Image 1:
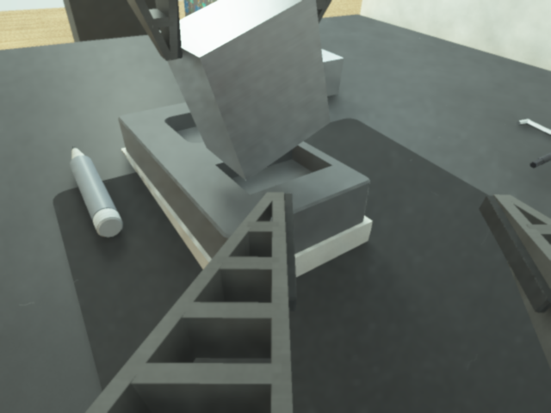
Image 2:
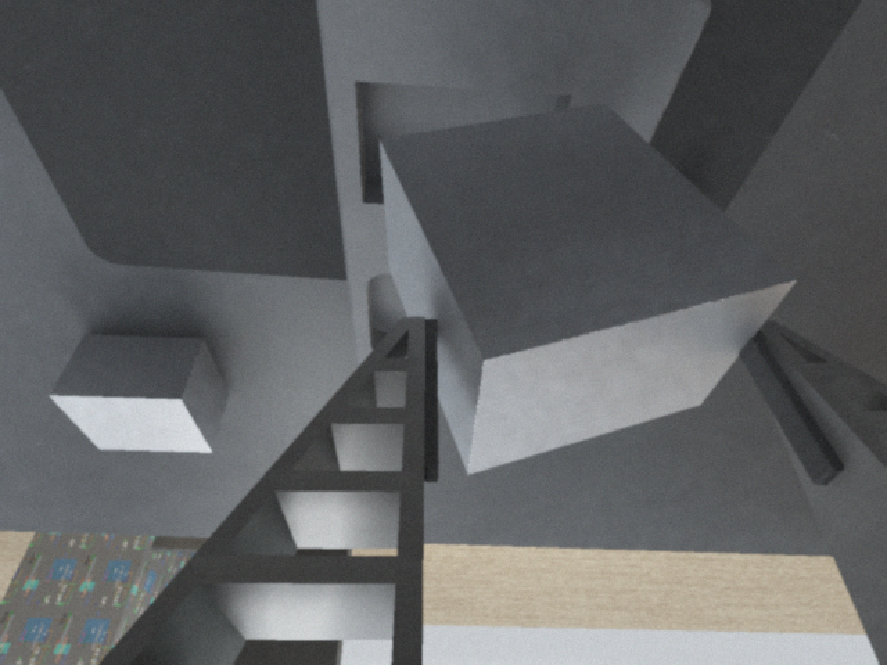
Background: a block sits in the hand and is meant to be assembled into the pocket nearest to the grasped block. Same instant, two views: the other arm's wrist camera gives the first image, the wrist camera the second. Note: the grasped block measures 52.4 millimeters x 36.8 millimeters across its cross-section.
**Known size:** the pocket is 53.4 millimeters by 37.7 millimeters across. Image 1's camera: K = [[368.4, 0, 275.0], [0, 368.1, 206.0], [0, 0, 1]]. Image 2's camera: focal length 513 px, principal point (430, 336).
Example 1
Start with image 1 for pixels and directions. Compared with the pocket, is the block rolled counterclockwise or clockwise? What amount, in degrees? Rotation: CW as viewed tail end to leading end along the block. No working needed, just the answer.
Counterclockwise, 3°

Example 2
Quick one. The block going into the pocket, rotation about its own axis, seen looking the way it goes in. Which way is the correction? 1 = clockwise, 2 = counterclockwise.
1

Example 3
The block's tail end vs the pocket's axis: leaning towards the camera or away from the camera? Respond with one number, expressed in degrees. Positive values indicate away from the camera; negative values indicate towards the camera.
-14

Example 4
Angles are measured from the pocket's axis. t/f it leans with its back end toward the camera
true

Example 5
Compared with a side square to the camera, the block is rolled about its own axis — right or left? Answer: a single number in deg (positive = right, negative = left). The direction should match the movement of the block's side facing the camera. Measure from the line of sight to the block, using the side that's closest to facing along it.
28

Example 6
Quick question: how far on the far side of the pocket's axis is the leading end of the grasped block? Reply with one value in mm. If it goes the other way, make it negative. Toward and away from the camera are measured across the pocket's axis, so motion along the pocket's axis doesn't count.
-7.9

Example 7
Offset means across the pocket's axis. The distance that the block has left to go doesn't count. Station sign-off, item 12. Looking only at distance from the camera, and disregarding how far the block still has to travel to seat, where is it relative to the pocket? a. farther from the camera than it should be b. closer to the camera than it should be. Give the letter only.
b
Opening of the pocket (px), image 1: (273, 165)
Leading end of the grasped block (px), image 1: (267, 135)
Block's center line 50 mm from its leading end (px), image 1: (239, 38)
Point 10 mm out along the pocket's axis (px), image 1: (273, 148)
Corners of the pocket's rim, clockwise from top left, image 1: (214, 164), (292, 141), (332, 165), (249, 194)
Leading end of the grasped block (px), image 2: (489, 192)
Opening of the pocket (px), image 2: (456, 154)
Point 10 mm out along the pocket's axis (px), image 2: (457, 178)
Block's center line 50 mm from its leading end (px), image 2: (588, 346)
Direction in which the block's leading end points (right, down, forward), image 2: [-0.30, -0.74, 0.60]
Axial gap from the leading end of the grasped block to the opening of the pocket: 21.0 mm
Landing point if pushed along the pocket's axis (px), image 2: (484, 140)
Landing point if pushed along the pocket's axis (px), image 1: (267, 172)
